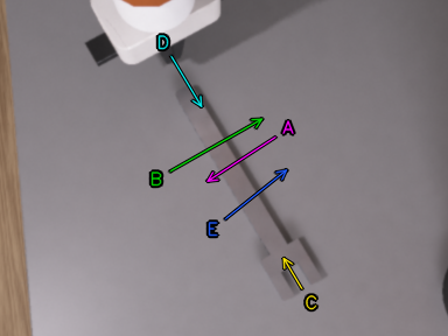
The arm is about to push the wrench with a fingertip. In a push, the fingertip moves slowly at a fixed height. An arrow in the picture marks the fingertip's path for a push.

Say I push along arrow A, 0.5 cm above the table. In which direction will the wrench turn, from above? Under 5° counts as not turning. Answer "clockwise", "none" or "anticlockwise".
anticlockwise
